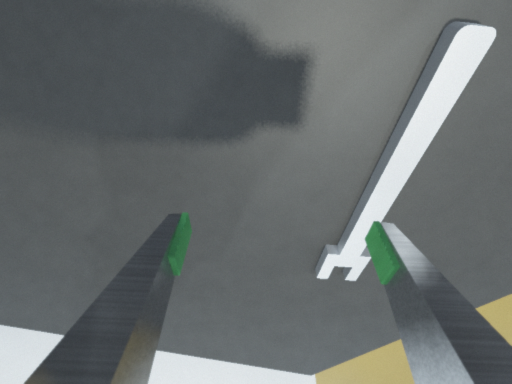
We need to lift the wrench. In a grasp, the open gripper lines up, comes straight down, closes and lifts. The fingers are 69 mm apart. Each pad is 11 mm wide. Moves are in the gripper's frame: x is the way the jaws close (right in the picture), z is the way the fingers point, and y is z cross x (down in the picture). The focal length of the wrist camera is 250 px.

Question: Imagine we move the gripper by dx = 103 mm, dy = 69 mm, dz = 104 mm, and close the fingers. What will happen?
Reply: It's held firmly, and lifts cleanly.
